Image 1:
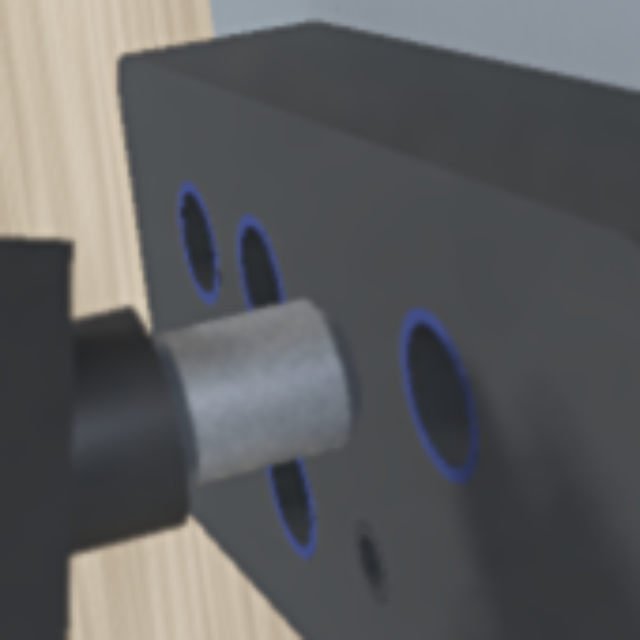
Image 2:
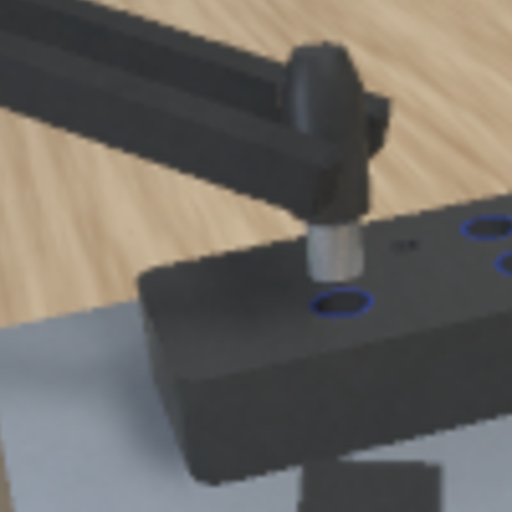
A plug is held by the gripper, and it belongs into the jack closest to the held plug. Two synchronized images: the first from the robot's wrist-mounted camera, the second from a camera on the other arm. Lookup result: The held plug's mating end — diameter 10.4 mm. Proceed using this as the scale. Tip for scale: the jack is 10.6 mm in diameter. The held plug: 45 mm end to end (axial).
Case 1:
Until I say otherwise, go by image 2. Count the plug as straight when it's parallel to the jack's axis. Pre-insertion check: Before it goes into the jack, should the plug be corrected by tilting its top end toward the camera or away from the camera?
Its top end should be tilted 2.8° toward the camera.

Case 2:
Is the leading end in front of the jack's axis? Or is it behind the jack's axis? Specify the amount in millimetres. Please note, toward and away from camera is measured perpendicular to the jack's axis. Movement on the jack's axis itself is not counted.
4.1 mm in front

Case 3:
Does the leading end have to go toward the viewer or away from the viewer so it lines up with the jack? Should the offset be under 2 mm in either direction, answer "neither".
away

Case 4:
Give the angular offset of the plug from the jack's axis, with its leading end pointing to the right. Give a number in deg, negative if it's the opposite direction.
-1.2

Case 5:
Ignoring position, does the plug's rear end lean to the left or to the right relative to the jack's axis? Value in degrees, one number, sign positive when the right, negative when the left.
1.2
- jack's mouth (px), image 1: [438, 394]
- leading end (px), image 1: [341, 366]
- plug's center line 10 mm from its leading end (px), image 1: [208, 400]
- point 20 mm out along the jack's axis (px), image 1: [177, 453]
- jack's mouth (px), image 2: [341, 303]
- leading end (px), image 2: [337, 278]
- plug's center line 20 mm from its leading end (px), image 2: [328, 179]
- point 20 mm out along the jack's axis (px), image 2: [331, 209]
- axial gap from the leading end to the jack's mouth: 7.5 mm
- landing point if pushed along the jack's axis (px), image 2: [341, 313]
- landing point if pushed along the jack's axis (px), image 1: [438, 345]
